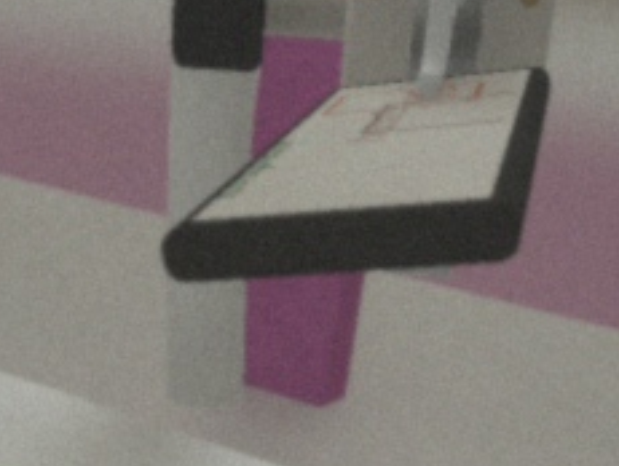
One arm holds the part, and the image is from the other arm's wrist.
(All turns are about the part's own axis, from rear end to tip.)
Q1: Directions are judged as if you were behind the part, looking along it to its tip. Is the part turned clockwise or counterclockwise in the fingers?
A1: clockwise
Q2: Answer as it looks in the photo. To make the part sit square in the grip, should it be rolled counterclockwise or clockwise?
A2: clockwise
